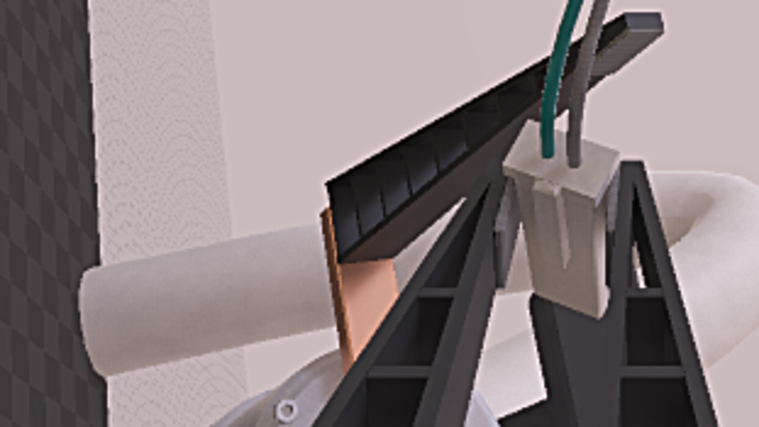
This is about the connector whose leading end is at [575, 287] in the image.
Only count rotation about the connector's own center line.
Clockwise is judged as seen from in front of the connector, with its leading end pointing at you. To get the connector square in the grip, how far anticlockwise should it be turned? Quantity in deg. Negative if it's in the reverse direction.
-22
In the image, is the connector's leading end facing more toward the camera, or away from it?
away
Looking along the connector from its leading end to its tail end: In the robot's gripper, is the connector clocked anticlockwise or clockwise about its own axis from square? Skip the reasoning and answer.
anticlockwise
